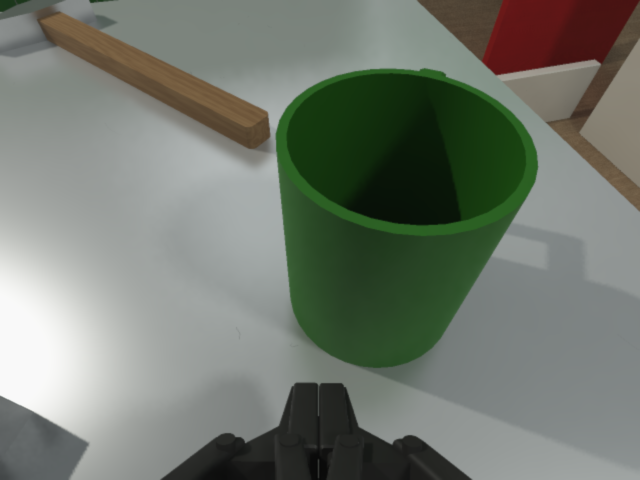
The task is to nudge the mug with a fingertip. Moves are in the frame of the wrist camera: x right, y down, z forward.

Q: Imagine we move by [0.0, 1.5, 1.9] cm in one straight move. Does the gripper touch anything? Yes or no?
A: No

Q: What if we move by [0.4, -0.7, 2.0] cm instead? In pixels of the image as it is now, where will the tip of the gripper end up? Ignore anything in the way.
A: [328, 371]

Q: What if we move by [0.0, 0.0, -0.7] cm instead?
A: [318, 424]
